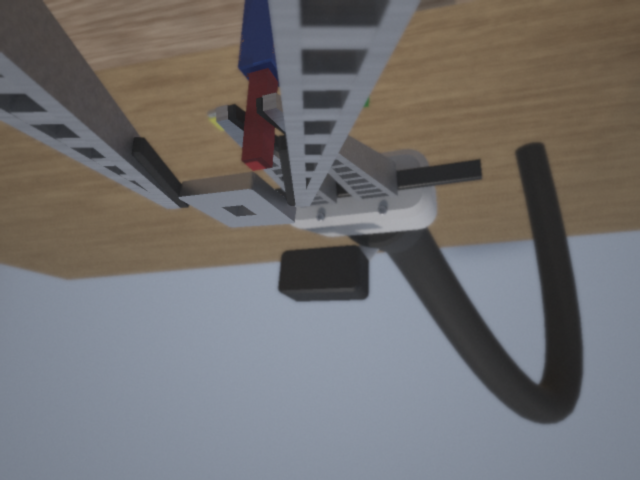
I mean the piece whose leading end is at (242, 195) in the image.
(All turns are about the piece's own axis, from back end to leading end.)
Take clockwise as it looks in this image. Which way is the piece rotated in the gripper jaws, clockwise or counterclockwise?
counterclockwise
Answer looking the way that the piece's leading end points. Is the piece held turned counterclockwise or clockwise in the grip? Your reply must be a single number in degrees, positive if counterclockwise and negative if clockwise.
+24.7
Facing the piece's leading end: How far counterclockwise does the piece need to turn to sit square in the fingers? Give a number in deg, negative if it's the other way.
+24.7
